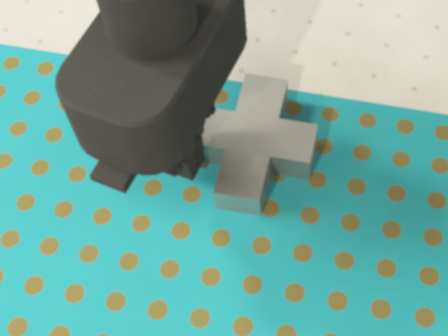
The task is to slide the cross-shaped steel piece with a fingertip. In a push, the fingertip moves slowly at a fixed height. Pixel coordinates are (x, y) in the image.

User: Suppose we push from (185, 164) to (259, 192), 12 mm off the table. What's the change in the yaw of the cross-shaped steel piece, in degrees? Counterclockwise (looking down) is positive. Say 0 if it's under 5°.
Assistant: 33
